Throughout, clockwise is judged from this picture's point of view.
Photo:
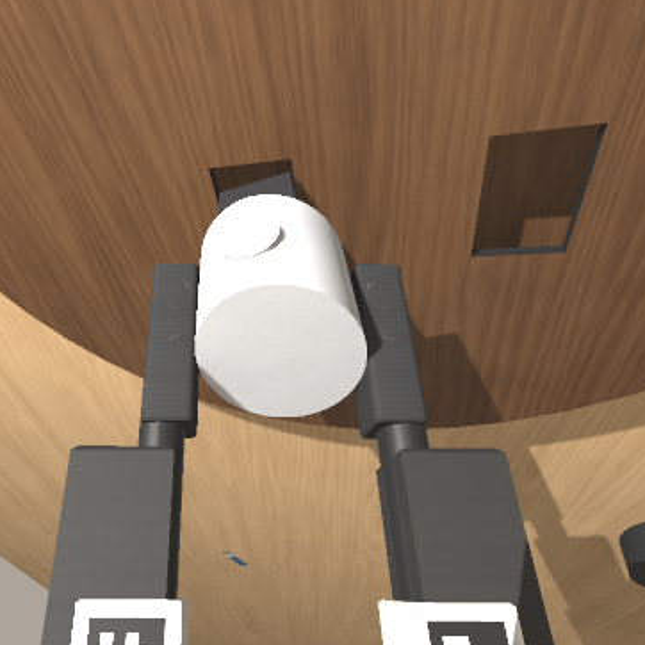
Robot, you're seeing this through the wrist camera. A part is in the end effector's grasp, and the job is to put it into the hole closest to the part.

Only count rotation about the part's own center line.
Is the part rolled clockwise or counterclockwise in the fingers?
counterclockwise
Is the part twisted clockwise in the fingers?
no
